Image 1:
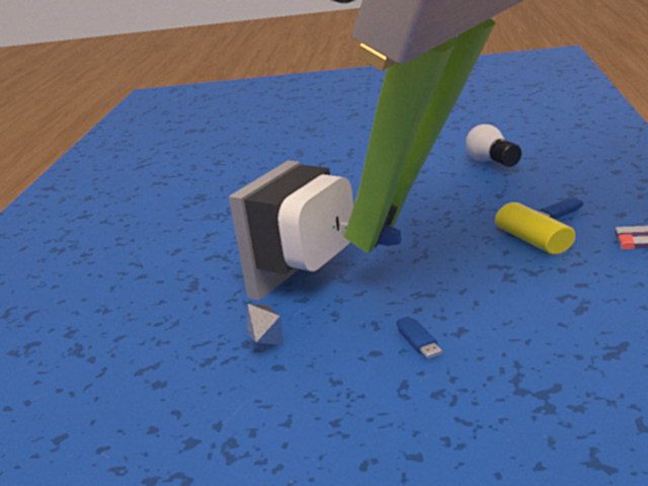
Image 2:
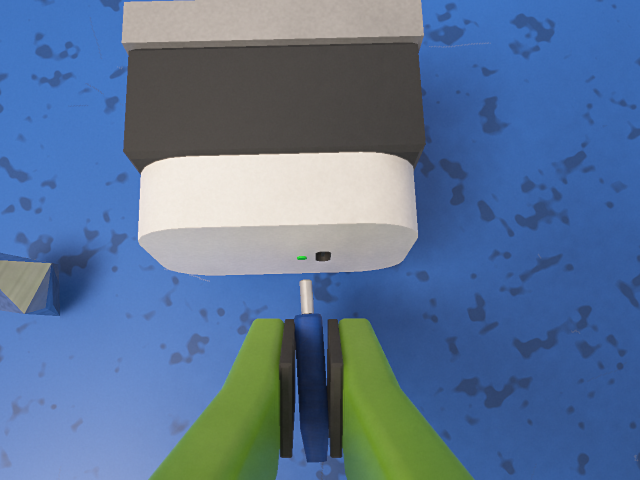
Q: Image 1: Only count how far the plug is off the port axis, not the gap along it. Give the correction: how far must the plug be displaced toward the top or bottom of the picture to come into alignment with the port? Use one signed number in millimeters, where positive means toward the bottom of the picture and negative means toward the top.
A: -2.5 mm
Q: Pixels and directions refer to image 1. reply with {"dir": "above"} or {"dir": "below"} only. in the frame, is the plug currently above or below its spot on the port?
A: {"dir": "below"}
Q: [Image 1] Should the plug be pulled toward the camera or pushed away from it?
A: pushed
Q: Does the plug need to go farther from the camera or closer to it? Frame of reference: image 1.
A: Farther from the camera, by 2.9 mm.
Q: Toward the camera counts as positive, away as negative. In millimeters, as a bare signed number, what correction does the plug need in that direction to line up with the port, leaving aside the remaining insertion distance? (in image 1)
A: -2.9
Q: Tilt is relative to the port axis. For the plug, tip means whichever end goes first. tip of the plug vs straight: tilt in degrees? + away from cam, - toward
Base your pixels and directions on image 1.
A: -2°
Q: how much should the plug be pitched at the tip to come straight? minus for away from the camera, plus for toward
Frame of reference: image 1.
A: -2°
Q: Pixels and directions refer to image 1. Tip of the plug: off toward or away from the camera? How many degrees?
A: Toward, 2°
